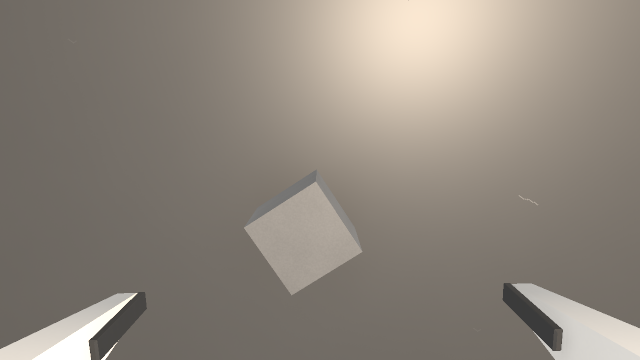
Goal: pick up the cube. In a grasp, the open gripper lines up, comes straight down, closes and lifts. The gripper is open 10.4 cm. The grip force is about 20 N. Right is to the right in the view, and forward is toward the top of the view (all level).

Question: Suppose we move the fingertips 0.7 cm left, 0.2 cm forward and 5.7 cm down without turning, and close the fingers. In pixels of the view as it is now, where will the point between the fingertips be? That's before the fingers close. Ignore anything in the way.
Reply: (307, 231)

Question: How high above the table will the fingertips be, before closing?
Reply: 2.2 cm

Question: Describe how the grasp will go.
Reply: It's held firmly, and lifts cleanly.
